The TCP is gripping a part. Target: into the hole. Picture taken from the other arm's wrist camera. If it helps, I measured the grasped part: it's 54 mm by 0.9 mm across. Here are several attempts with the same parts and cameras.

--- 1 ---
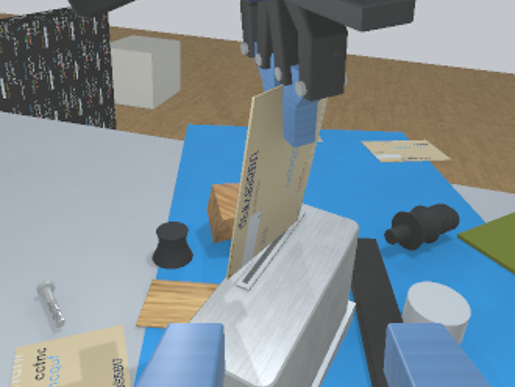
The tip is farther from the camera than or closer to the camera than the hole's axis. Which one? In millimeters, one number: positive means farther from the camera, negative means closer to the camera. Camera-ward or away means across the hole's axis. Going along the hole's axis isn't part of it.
-7

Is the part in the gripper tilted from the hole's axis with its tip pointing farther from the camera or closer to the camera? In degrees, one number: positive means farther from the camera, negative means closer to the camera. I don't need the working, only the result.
1

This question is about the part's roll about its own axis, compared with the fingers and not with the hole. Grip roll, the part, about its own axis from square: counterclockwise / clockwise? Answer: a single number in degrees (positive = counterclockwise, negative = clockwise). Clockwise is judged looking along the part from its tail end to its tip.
29

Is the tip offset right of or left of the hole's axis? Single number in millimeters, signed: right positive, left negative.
-4

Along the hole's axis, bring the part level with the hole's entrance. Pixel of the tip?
[265, 253]

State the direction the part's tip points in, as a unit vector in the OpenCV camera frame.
[-0.15, 0.83, 0.53]

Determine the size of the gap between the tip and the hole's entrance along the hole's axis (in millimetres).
4

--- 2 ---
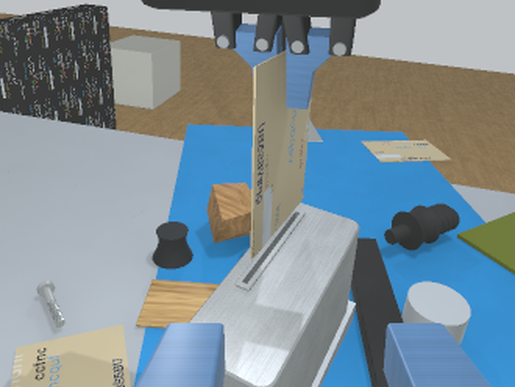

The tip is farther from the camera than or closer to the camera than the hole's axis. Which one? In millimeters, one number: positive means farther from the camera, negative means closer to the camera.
3

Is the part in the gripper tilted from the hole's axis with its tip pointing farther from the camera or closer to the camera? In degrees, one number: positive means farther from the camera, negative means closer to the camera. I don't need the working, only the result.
-4

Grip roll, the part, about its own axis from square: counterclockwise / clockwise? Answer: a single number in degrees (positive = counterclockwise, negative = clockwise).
-15

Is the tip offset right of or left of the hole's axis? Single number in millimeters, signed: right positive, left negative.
2

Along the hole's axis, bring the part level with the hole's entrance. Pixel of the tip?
[278, 239]

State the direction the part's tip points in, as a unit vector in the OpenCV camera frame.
[-0.03, 0.89, 0.46]

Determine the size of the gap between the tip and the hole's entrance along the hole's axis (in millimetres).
8
